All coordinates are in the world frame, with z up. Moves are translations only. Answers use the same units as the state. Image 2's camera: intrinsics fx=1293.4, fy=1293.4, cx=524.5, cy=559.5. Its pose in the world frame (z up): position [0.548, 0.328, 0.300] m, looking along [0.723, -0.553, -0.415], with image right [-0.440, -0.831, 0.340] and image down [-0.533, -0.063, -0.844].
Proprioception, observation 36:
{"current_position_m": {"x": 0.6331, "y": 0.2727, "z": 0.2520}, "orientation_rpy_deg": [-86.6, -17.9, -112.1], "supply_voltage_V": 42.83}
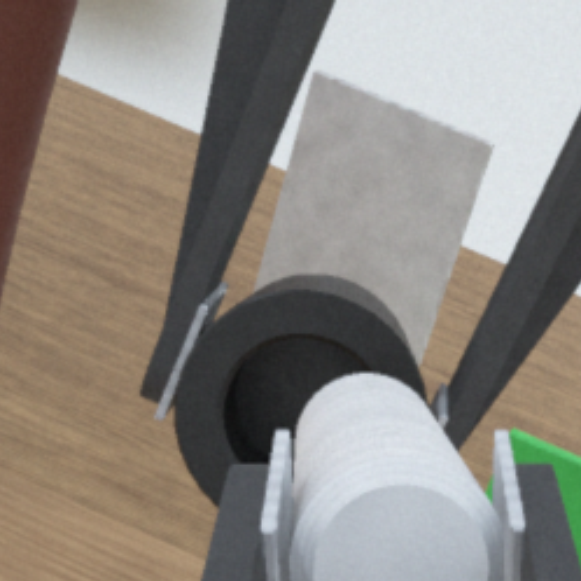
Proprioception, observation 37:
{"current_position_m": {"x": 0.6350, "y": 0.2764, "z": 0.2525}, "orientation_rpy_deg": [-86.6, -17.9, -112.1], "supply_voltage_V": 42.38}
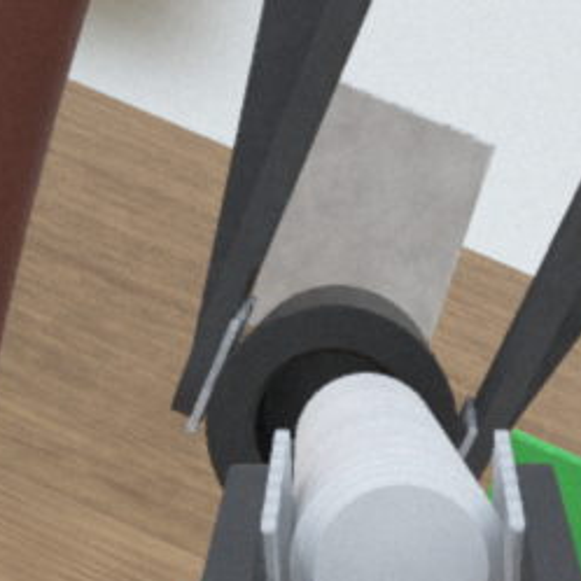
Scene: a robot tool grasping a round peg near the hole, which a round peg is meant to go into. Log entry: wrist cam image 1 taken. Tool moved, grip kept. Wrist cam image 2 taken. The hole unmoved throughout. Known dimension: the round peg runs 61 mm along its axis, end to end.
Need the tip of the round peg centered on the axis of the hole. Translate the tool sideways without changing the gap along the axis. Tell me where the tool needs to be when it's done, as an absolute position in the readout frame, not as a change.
{"x": 0.6362, "y": 0.2800, "z": 0.2508}
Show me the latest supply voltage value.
42.38 V
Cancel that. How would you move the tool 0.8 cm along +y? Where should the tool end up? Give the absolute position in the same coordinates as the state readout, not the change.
{"x": 0.6350, "y": 0.2844, "z": 0.2525}
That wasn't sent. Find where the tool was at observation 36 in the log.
{"x": 0.6331, "y": 0.2727, "z": 0.2520}
